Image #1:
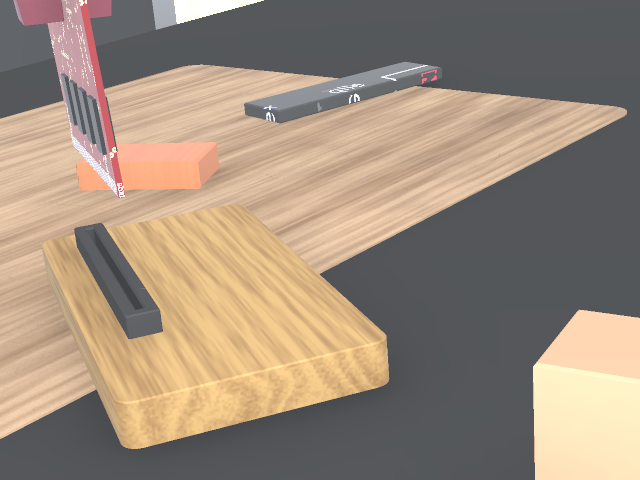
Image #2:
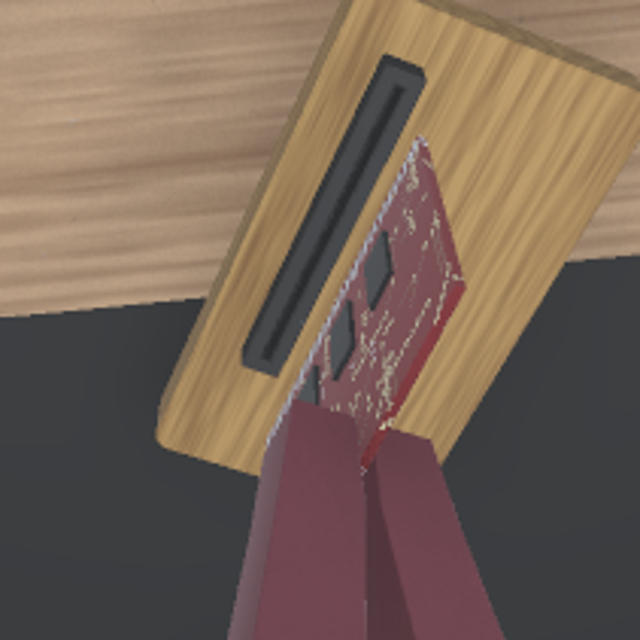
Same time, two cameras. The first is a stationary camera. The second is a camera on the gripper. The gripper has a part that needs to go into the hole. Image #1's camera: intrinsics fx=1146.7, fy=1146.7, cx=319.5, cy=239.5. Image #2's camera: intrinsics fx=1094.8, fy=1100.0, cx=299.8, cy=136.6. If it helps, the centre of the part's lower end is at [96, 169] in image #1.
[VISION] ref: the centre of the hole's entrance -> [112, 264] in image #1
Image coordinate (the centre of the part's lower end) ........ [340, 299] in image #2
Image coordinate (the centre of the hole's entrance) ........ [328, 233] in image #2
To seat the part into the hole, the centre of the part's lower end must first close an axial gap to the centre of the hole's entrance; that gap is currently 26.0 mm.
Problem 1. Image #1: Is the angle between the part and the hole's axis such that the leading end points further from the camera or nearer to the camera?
nearer
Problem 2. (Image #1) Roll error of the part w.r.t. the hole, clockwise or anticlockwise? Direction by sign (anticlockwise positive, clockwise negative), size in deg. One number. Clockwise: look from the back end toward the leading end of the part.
0
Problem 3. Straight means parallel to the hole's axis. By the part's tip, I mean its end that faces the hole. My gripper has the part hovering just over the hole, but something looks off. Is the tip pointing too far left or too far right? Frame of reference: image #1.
Too far right.
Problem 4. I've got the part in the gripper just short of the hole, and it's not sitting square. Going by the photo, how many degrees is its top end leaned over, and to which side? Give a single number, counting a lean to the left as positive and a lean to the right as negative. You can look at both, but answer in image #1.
3°
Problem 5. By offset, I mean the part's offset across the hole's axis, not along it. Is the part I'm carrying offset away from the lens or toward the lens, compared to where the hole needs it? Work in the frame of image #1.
It's offset away from the lens.
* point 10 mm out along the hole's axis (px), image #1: [107, 229]
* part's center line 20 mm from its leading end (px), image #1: [81, 94]
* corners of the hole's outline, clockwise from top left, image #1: [87, 229], [93, 228], [143, 305], [135, 307]
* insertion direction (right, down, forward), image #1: [0.08, 0.93, 0.35]
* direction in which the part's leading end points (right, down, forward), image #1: [0.13, 0.94, 0.32]
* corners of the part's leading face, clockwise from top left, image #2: [413, 141], [422, 144], [275, 438], [267, 436]
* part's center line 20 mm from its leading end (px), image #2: [344, 365]
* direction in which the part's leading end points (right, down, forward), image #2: [0.00, -0.39, 0.92]
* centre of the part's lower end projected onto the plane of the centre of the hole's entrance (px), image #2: [333, 223]
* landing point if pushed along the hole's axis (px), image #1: [111, 261]
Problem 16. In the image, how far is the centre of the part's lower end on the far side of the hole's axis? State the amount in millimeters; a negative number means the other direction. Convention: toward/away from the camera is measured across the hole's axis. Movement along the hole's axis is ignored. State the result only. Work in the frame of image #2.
-2
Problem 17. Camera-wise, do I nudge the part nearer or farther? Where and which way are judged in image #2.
farther
